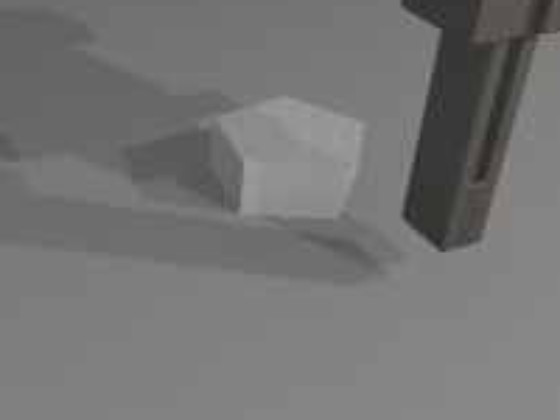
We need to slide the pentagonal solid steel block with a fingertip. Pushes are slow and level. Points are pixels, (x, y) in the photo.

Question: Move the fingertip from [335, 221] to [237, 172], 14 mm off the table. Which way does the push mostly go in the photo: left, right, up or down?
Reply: left

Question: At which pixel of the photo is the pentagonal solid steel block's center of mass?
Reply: [287, 157]

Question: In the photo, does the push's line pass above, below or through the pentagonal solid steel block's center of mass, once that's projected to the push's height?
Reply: Below it

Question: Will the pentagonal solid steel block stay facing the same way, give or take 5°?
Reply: No.
